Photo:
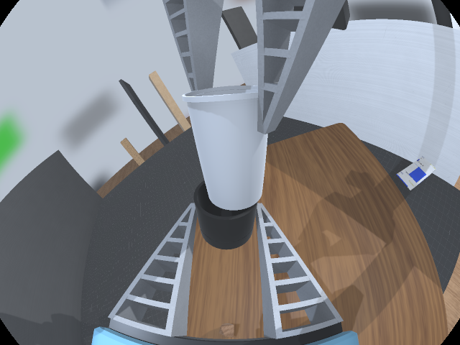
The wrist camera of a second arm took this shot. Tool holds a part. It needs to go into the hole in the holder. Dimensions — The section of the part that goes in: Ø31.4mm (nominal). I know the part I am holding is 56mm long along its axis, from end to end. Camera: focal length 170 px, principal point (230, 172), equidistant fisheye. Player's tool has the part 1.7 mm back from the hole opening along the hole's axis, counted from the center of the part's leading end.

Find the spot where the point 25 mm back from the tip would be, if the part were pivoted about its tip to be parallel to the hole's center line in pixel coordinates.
(236, 153)

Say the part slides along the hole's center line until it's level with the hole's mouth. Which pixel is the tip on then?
(235, 192)

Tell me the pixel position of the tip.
(235, 190)

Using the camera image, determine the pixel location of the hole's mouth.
(225, 193)

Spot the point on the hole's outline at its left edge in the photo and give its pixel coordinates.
(197, 193)

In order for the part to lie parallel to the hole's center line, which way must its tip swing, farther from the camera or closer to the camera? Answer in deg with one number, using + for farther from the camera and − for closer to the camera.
4

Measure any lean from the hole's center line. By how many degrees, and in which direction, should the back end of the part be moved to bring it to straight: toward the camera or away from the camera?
4°, toward the camera

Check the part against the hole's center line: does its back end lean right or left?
left

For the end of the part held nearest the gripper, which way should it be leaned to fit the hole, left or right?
right

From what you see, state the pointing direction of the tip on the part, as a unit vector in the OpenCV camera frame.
[0.07, 0.83, 0.55]

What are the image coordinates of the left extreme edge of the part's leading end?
(208, 192)

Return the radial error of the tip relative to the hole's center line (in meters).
0.0055
